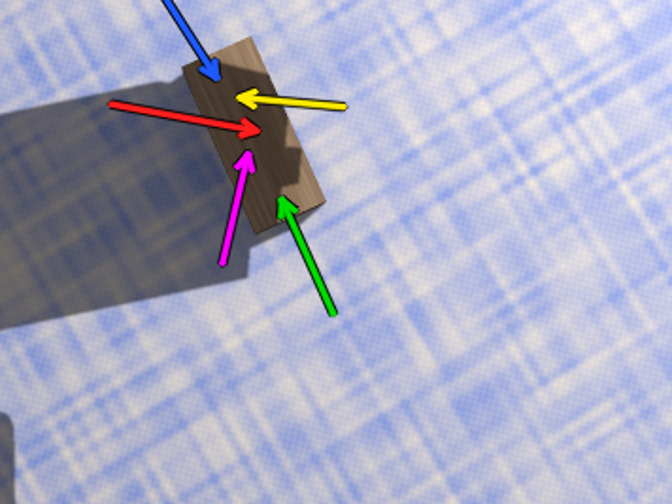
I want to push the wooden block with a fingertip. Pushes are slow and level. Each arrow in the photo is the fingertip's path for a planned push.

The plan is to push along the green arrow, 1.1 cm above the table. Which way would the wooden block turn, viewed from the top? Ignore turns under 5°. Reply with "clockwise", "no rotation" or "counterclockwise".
no rotation
